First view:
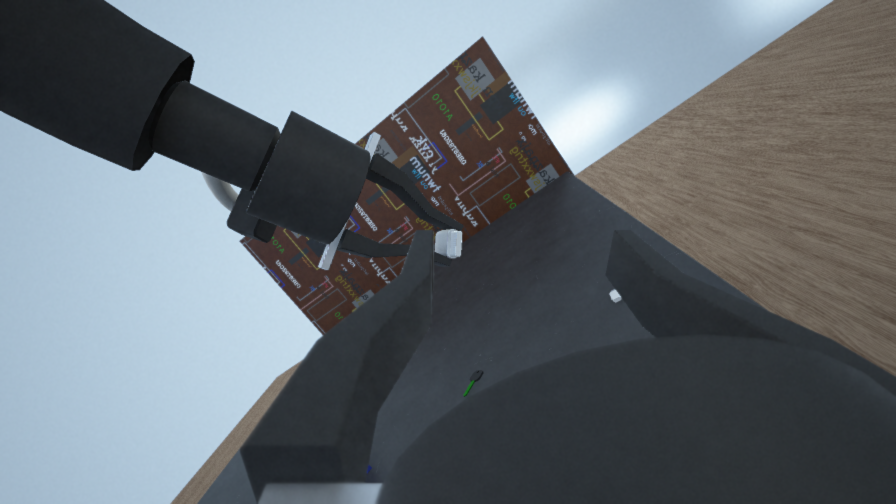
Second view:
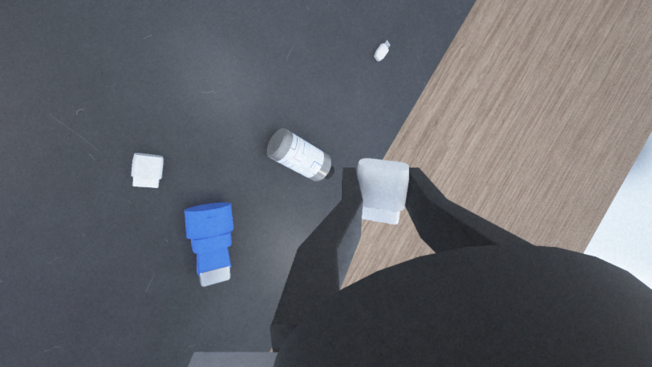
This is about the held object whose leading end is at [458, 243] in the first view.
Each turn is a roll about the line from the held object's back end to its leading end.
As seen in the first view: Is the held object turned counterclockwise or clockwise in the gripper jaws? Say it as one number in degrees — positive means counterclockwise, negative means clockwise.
+17
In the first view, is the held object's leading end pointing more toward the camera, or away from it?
toward
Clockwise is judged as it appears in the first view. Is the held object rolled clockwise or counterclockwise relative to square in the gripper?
counterclockwise
